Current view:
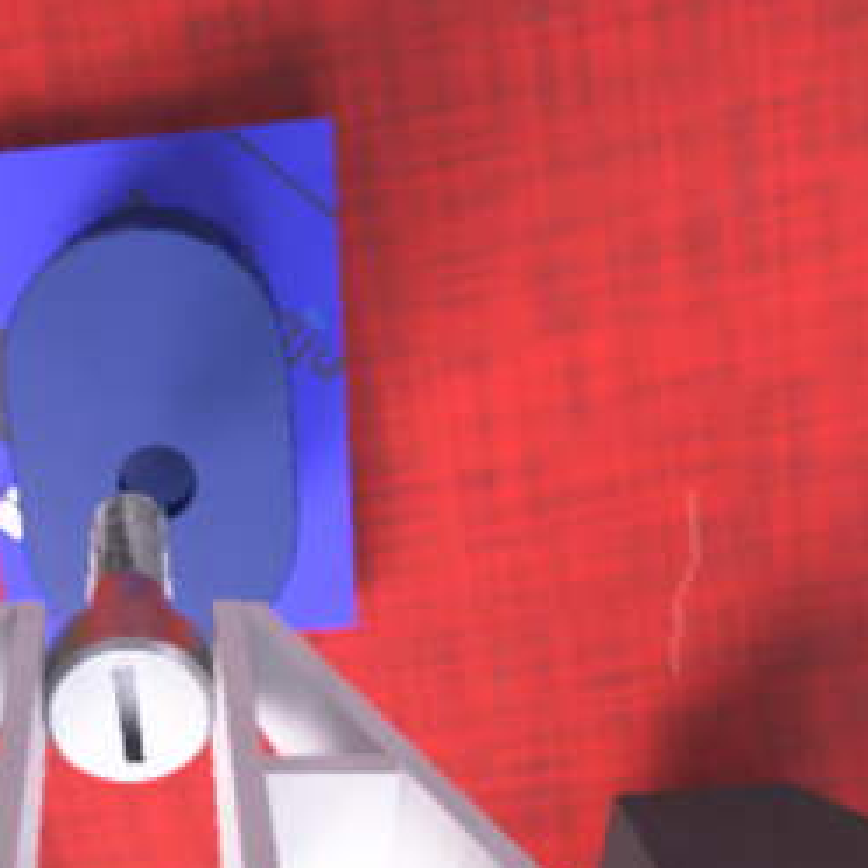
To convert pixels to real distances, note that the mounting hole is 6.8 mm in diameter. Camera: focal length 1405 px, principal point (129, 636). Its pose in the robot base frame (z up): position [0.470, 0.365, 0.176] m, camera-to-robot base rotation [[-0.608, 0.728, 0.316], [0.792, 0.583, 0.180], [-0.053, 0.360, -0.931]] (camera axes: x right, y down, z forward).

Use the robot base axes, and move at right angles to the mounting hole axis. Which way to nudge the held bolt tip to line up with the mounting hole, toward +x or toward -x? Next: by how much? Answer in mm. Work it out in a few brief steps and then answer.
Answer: Move to the right ≈ 1.8 mm, along [-0.48, 0.88, 0.00]
Move further from the camera ≈ -1.2 mm, along [0.88, 0.48, 0.00]
x: 1.8 × -0.48 + -1.2 × 0.88 = -1.9 mm
=> -x, 1.9 mm

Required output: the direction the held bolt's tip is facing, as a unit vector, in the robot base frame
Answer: [-0.12, -0.16, -0.98]

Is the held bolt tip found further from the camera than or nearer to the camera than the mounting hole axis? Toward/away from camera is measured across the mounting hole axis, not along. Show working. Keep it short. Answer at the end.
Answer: Tip at (129, 523), mounting hole at (157, 483)
Gap along the axis ≈ 9.0 mm
Pushed straight in, it lands at (135, 493)
Its miss has a component of 13.8 px further from the camera
Scale that way ≈ 11.26 px/mm
Offset = 13.8 / 11.26 = 1.2 mm
=> Further

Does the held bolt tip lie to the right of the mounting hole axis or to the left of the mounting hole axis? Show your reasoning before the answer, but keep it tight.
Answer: Tip at (129, 523), mounting hole at (157, 483)
Gap along the axis ≈ 9.0 mm
Pushed straight in, it lands at (135, 493)
Its miss has a component of 20.4 px to the left
Scale that way ≈ 11.6 px/mm
Offset = 20.4 / 11.6 = 1.8 mm
=> Left

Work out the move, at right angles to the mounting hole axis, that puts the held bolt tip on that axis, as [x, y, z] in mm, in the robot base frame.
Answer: [-1.9, 0.9, 0.0]

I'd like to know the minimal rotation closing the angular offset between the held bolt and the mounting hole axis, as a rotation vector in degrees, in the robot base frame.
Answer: [9, -7, 0]

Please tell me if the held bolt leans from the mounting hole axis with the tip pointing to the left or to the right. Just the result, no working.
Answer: Left

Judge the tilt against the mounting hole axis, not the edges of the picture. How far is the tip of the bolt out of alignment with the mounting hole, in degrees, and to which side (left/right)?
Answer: 5 degrees, left

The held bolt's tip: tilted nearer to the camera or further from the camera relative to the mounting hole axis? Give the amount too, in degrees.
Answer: Nearer, 11°

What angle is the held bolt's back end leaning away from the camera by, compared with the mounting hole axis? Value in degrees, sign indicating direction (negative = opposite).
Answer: 11

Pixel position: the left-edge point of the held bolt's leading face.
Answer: (93, 519)

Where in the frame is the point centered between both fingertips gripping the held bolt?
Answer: (129, 645)

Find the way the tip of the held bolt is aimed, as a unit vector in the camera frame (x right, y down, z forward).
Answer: [0.00, -0.54, 0.84]

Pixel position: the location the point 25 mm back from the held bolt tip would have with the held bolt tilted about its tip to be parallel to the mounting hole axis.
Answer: (108, 635)
